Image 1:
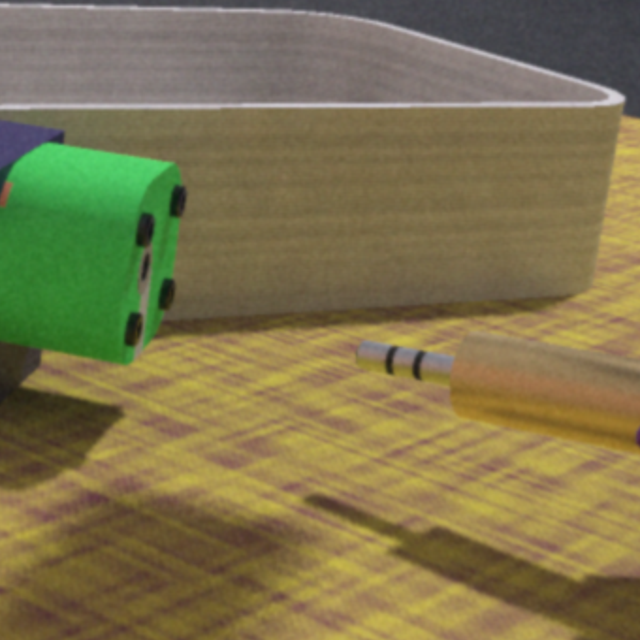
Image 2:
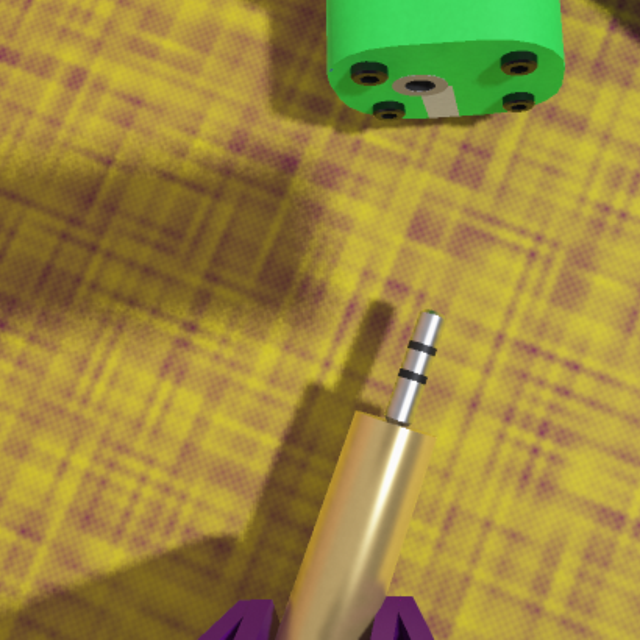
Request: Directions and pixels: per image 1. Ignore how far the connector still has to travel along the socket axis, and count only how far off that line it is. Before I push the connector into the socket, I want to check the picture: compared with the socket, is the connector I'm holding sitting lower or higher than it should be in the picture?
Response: lower

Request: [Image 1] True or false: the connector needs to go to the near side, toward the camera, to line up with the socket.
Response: True

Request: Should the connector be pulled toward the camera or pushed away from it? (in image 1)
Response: pulled

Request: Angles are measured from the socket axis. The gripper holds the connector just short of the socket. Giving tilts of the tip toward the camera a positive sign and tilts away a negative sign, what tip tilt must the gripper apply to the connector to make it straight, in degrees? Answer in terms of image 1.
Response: +21°

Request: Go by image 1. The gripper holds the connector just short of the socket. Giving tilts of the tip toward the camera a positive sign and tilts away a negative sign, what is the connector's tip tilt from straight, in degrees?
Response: -21°
